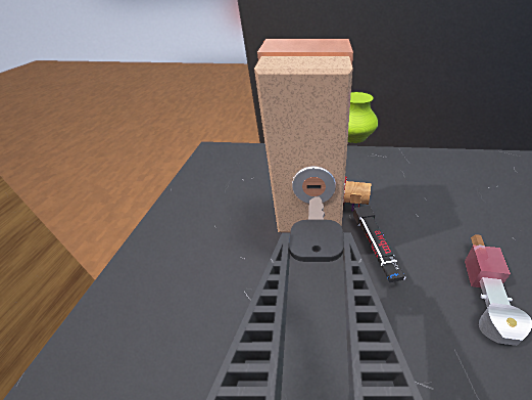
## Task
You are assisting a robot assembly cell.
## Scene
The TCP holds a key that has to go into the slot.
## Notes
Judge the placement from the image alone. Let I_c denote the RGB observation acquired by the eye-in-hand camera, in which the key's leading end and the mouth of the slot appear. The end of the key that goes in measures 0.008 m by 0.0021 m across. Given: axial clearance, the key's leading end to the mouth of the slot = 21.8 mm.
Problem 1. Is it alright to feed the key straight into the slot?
No. Shift the key 1.9 mm left and 7.6 mm away from the camera. Then guide it straight in.
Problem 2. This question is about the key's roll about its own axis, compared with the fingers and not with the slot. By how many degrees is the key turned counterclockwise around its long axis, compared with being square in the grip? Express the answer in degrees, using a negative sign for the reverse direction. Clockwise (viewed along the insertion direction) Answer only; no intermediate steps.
0
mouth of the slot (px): (313, 186)
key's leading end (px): (317, 198)
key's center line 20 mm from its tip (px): (316, 223)
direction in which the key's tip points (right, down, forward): [0.00, -0.71, 0.71]
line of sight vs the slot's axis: 34 degrees
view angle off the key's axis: 37 degrees
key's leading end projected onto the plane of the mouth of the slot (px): (317, 176)
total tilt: 0 degrees
